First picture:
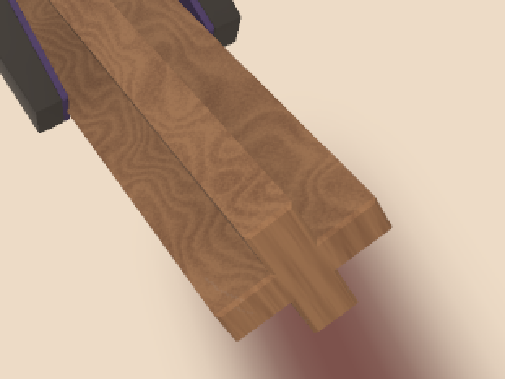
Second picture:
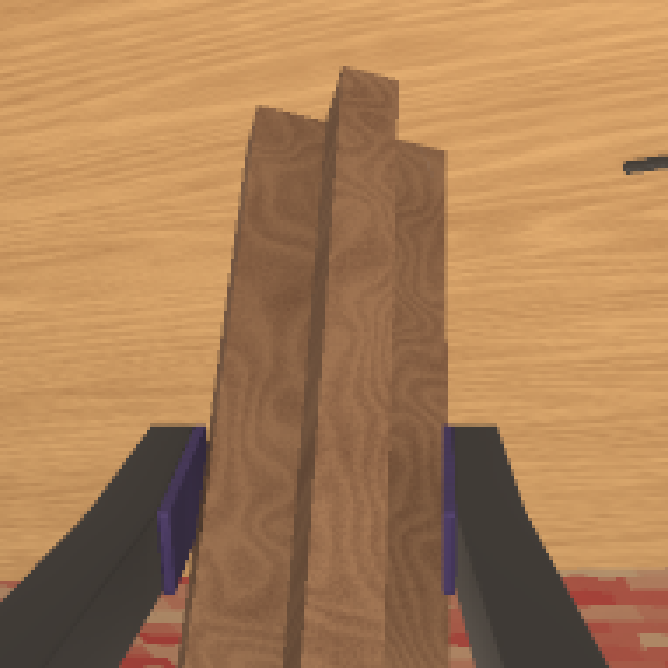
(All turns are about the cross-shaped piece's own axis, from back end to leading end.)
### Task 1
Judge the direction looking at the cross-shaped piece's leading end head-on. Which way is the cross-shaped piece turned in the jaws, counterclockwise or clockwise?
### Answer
Counterclockwise

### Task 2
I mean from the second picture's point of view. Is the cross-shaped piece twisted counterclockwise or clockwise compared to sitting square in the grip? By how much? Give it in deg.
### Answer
17 deg clockwise

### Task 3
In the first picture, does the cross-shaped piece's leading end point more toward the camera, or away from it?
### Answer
Toward

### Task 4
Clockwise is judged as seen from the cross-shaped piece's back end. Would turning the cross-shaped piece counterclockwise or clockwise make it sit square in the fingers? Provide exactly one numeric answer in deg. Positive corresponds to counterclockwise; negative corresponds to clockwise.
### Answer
+17

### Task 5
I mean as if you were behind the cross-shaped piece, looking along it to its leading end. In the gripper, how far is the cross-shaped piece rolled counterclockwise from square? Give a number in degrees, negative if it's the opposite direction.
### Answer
-17
